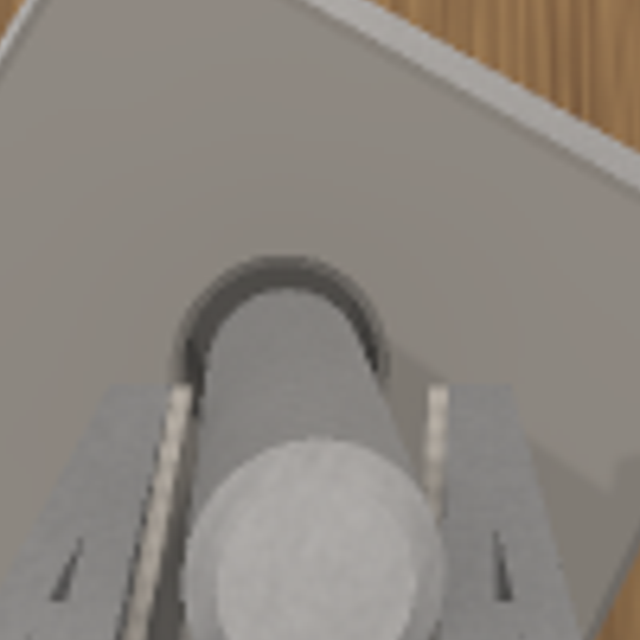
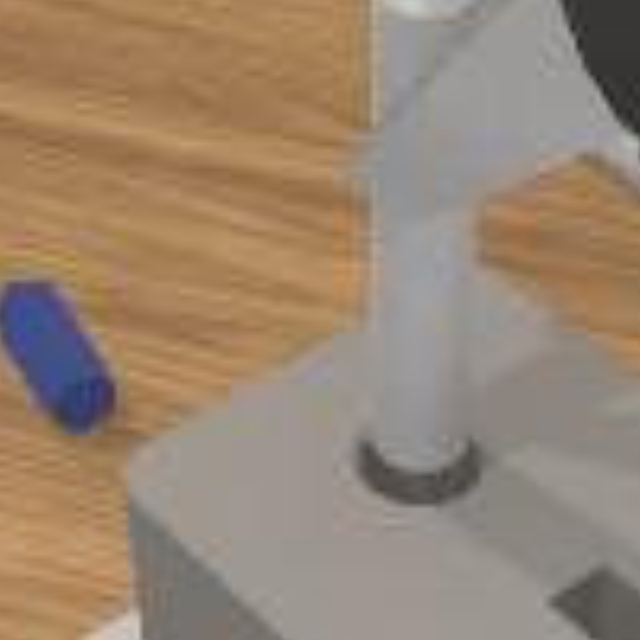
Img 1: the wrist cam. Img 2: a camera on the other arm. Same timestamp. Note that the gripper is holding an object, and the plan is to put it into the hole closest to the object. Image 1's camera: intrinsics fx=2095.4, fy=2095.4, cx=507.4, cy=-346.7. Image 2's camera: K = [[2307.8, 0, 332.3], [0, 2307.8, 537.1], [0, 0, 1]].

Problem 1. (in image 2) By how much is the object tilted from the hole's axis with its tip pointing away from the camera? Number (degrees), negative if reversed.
0

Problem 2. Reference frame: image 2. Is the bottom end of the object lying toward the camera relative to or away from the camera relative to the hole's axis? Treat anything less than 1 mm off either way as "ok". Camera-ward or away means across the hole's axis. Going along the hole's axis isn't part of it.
ok

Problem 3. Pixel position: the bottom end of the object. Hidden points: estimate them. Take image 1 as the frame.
[285, 367]

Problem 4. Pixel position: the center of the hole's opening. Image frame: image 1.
[280, 367]

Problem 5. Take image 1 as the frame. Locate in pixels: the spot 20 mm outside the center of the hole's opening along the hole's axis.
[284, 402]

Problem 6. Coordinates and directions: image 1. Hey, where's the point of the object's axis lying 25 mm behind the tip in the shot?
[291, 413]

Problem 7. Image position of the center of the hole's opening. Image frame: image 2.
[420, 456]

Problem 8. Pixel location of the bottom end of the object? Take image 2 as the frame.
[420, 446]

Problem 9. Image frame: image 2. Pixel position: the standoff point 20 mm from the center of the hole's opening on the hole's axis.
[422, 354]

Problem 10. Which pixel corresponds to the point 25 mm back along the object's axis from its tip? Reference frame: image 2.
[422, 315]

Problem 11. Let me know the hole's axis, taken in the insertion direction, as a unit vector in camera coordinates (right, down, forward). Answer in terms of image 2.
[0.02, 0.68, 0.74]

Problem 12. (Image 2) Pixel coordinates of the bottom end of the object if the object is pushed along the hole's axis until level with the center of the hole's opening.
[420, 454]

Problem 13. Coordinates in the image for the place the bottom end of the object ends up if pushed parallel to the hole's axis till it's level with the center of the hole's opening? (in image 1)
[284, 365]
